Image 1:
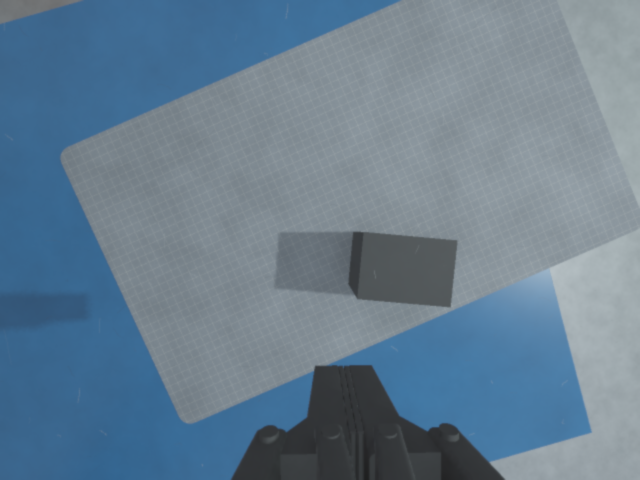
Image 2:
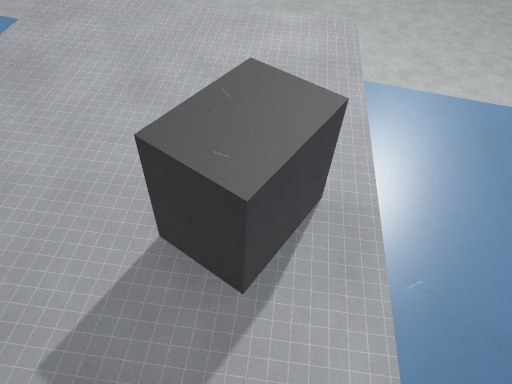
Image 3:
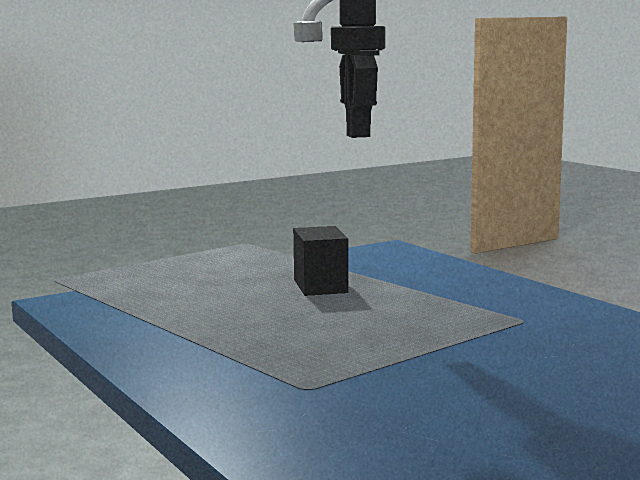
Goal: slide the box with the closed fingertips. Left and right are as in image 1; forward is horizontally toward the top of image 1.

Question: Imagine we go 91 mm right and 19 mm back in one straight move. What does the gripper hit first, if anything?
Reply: Nothing
